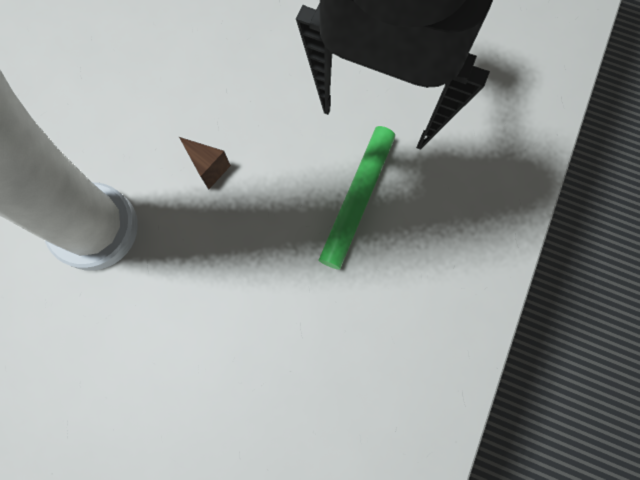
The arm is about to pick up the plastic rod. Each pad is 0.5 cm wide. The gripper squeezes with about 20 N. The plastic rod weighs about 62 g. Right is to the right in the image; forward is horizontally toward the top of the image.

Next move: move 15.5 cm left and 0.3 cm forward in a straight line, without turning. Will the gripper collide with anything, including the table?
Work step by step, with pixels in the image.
Path of the gripper's tip: [372, 129] to [192, 125]
Height above the table: 11.6 cm to 11.6 cm
Nothing is in the way.
Answer: No
